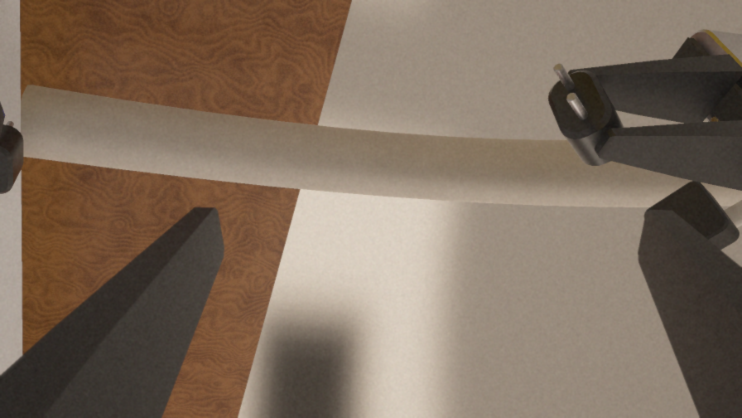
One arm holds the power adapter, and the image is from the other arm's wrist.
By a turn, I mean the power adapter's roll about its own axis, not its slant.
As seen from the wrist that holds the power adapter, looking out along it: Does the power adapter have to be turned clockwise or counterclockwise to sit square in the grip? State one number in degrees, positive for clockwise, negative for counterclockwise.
7
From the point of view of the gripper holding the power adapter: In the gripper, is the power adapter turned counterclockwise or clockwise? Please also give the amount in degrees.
7° counterclockwise
